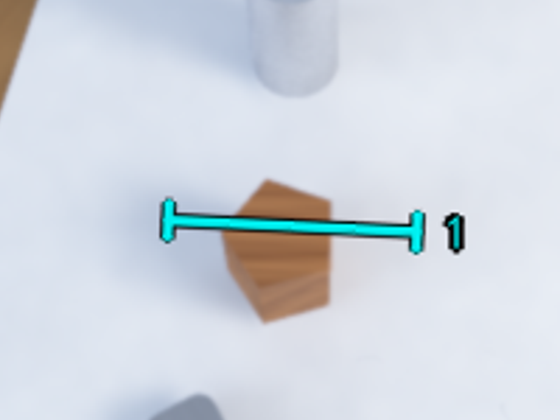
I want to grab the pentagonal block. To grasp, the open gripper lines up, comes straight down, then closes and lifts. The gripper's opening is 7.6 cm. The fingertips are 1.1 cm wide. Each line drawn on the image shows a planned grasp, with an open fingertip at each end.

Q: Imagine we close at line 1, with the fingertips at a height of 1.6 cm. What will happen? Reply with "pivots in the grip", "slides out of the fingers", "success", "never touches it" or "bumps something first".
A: success
